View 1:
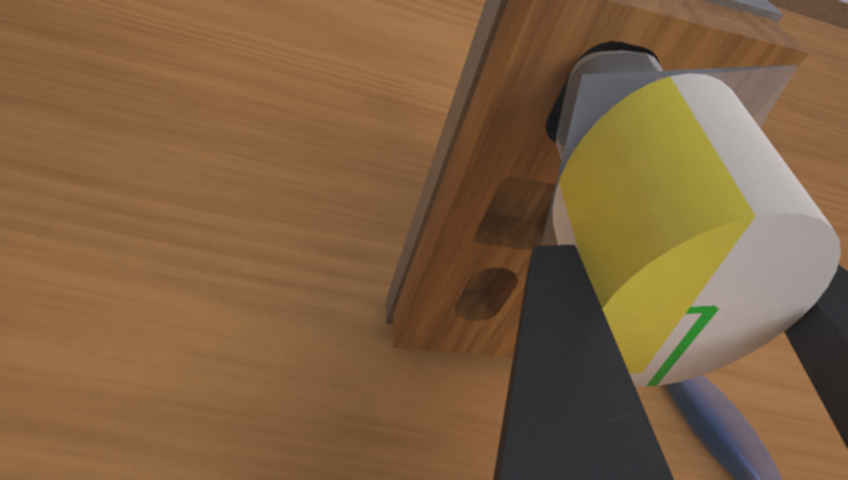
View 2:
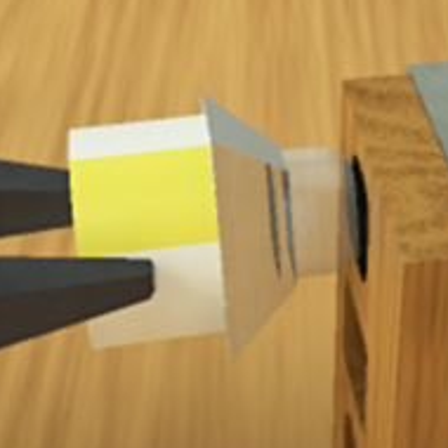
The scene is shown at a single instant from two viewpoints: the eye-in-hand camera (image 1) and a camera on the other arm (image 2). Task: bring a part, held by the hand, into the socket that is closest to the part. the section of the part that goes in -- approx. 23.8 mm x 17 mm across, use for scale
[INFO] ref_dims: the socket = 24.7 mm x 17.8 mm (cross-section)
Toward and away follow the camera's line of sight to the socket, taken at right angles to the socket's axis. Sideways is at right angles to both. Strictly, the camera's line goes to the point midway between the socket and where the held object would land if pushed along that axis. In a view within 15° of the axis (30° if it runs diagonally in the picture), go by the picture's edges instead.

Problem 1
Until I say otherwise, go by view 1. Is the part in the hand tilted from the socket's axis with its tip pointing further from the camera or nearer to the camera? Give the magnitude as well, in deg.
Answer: 1° nearer

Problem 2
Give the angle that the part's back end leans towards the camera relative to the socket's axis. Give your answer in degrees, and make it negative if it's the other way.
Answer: -1

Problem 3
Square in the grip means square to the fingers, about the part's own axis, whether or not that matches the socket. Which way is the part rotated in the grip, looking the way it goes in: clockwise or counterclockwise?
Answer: counterclockwise

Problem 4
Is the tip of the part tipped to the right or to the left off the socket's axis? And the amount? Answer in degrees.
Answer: 2° right

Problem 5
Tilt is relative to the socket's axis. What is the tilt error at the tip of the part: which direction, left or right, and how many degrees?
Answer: Right, 2°

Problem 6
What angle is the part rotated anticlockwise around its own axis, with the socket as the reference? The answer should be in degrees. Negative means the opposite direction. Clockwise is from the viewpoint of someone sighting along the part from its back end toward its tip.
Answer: +16

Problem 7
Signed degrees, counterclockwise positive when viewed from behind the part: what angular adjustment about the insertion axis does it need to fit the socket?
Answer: -16

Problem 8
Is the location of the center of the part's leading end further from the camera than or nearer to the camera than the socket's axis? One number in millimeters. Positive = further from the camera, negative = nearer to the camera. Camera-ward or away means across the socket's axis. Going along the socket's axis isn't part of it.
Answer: -2

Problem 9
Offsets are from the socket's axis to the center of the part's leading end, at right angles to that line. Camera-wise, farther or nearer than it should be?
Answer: Nearer
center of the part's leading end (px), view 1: (599, 95)
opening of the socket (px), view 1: (599, 100)
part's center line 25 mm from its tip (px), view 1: (636, 181)
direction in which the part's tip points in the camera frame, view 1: [-0.03, -0.77, 0.64]
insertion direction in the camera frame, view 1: [-0.04, -0.75, 0.66]
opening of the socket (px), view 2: (359, 218)
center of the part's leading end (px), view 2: (351, 206)
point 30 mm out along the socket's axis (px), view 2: (206, 233)
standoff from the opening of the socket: 1 mm
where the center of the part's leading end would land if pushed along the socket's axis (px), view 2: (358, 206)
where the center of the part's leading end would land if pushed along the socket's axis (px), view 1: (597, 91)

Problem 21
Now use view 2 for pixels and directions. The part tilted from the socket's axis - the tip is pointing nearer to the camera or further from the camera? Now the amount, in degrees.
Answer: 1° nearer

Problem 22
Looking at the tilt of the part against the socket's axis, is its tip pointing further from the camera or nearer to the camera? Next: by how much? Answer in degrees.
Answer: 1° nearer

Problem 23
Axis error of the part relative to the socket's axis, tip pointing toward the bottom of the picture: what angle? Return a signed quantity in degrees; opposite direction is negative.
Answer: -1
